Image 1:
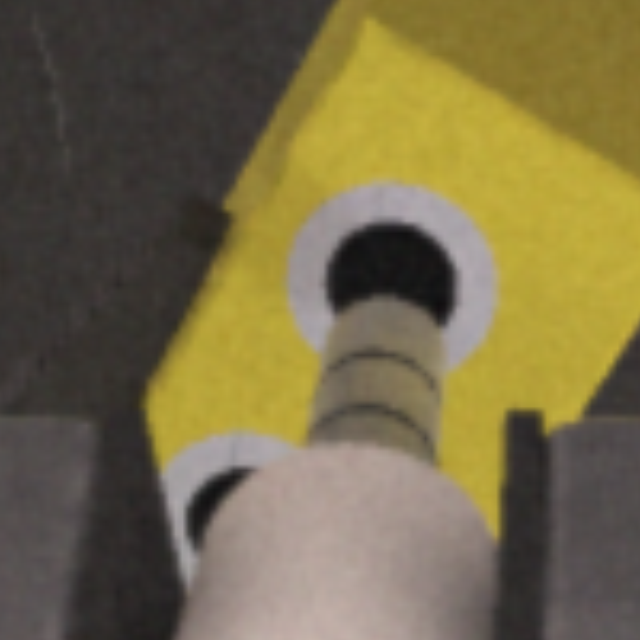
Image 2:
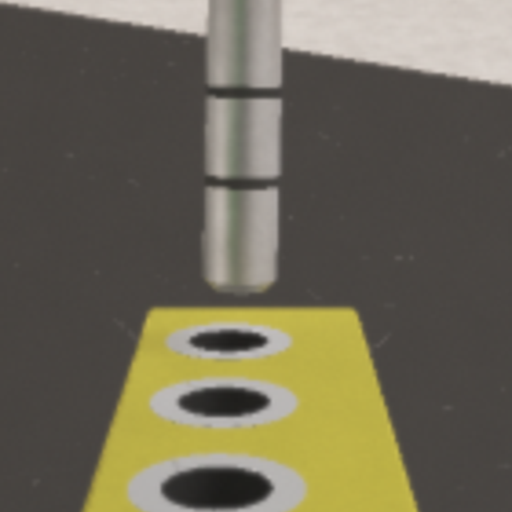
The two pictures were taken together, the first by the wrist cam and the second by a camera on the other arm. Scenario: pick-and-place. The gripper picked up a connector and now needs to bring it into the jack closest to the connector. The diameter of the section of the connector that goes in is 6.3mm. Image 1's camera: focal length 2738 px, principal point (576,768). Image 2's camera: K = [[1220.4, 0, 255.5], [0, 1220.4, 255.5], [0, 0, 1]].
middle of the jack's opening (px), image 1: (391,285)
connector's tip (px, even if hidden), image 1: (386,351)
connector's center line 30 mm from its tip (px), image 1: (351,587)
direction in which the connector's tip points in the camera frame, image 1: [-0.01, -0.46, 0.89]
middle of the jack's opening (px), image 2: (228,341)
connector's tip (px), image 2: (239,288)
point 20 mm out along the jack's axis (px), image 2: (228,116)
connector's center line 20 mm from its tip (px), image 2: (244,55)
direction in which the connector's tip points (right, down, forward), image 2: [-0.02, 0.99, 0.17]
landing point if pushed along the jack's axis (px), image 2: (239,345)
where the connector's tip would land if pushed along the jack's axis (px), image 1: (395,316)

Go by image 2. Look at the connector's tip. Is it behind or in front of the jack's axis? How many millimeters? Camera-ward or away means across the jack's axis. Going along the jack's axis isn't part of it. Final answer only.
in front, 1.4 mm

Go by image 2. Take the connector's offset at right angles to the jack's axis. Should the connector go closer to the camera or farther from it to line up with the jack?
Farther

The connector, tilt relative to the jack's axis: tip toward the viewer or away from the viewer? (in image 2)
toward

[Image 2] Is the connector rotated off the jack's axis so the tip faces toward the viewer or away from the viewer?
toward
